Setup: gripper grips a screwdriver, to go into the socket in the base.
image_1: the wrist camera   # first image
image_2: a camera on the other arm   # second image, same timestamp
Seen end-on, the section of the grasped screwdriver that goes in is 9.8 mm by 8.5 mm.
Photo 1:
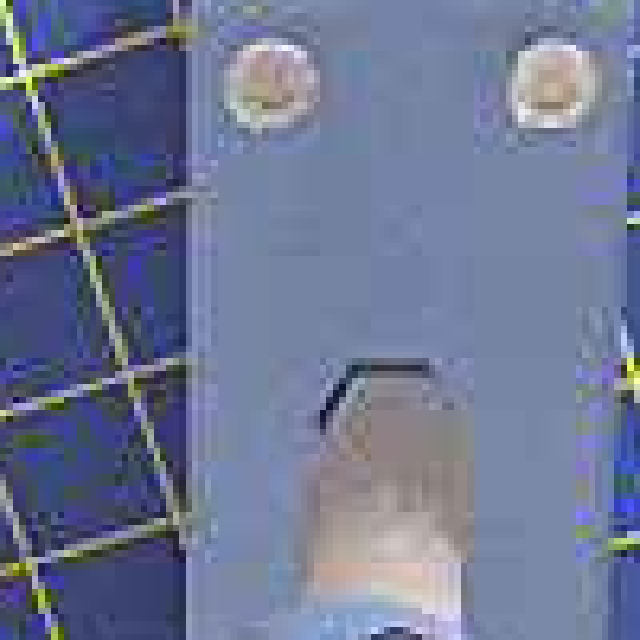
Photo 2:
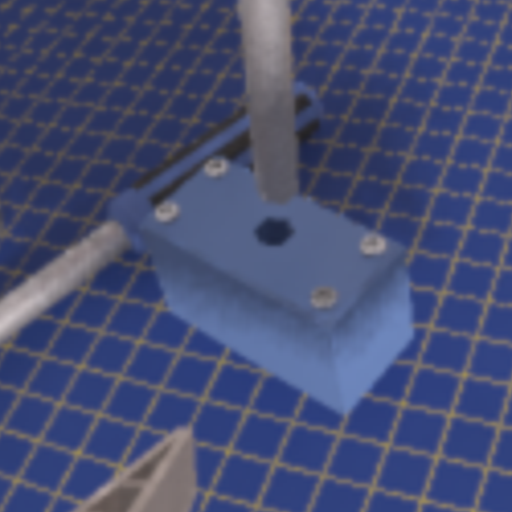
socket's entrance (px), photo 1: (387, 421)
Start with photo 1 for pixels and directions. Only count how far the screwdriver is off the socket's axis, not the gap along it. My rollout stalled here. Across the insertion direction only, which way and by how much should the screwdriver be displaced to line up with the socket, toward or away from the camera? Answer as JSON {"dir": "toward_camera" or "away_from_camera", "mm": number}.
{"dir": "away_from_camera", "mm": 4.0}
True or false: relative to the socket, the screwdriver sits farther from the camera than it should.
False
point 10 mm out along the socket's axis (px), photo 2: (267, 202)
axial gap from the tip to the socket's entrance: 15.3 mm
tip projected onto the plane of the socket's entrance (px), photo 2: (286, 237)
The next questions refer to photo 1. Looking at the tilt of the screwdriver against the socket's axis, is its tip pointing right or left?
right
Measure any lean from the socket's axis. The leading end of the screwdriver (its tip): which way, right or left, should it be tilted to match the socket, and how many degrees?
Left, 3°
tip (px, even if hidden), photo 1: (394, 435)
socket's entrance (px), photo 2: (273, 231)
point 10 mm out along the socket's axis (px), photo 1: (391, 467)
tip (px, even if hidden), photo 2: (277, 192)
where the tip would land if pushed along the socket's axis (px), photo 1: (388, 366)
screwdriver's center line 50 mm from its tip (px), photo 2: (264, 10)
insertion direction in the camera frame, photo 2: [0.06, 0.67, 0.74]
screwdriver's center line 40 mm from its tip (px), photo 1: (372, 612)
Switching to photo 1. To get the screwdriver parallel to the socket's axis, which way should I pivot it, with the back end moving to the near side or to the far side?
far side
